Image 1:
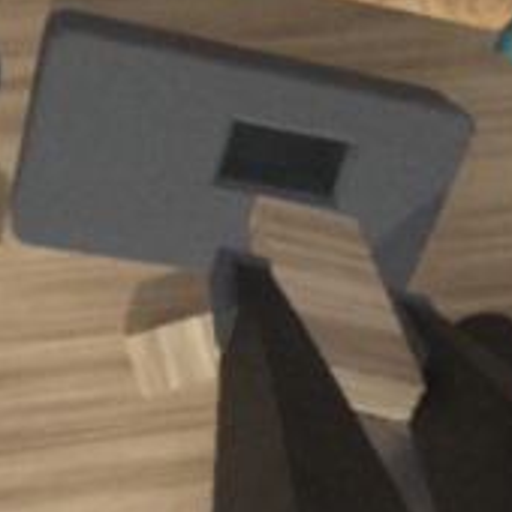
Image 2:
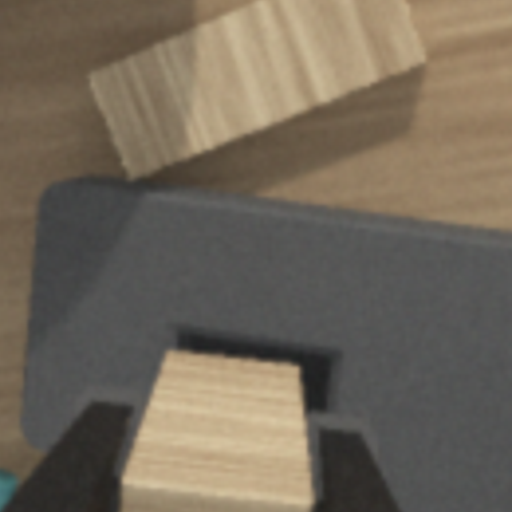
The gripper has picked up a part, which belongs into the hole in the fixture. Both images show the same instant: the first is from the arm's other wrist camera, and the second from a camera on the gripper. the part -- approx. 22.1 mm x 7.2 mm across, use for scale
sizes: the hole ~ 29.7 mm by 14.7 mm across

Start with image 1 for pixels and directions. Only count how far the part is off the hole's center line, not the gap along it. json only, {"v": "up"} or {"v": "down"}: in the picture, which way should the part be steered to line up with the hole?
{"v": "up"}
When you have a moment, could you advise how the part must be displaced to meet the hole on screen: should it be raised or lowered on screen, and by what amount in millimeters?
Raised, 5.8 mm
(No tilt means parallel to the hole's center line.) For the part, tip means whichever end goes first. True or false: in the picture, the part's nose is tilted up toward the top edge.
False
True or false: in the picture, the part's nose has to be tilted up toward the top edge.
True
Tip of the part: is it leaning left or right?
Right.
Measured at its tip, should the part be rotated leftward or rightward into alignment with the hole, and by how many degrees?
Leftward, 10°
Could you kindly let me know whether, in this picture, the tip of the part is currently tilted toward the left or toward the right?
The tip is tilted toward the right.
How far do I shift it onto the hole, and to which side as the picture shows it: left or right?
1.5 mm to the right
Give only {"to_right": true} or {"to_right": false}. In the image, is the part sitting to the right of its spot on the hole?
{"to_right": false}
